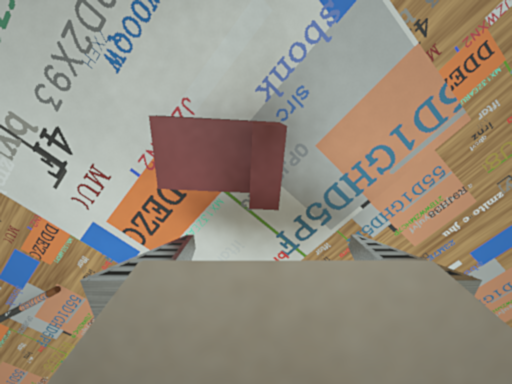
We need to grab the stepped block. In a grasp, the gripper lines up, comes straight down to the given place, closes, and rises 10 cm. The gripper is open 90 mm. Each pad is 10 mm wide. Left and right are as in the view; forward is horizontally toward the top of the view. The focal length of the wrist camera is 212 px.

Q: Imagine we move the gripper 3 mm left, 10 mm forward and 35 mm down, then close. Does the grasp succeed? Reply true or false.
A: true
